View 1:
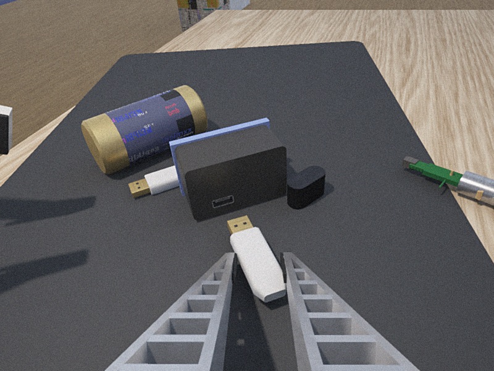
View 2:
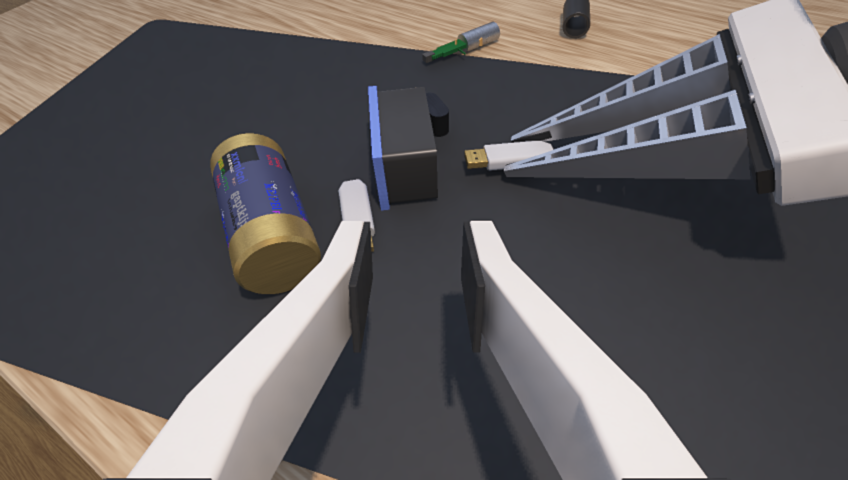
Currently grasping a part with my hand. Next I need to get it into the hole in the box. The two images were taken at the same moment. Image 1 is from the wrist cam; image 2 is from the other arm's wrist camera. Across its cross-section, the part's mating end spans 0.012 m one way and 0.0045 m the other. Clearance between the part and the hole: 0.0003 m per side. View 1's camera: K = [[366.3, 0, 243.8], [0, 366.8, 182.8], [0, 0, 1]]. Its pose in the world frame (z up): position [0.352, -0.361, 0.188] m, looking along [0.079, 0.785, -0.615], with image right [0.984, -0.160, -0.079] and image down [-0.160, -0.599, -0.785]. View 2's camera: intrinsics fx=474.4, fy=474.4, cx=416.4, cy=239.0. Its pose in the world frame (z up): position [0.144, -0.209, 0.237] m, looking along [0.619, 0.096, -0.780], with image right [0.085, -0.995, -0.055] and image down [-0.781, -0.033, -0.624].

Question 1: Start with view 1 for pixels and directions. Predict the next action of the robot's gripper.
Tilt the part's tail end 2.2° towards the camera, pivoting on its leading end. Twist it 2.3° counterclockwise, as seen from its tail end. Shift the part 2.4 mm left. Then slide it straight in.
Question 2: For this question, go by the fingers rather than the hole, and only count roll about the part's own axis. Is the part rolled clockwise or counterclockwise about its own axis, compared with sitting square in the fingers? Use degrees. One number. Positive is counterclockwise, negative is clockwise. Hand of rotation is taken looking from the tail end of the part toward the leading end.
-0.4
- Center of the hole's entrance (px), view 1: (223, 201)
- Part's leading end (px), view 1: (237, 220)
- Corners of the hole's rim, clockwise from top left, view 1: (212, 201), (232, 195), (233, 202), (213, 207)
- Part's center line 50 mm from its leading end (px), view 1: (272, 291)
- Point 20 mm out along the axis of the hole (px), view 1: (233, 222)
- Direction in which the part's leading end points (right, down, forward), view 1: [-0.35, -0.59, 0.73]
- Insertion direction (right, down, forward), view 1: [-0.34, -0.56, 0.76]
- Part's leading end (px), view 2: (466, 159)
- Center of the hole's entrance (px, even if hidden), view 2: (433, 166)
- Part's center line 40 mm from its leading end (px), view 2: (531, 153)
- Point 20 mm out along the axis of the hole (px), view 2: (466, 163)
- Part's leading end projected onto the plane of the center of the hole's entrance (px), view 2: (433, 163)
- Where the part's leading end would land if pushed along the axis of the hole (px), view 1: (226, 199)
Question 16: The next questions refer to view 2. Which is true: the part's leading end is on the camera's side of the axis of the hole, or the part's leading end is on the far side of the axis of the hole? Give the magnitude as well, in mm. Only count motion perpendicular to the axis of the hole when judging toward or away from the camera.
Far side, 1.3 mm
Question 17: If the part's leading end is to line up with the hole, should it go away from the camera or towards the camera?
Towards
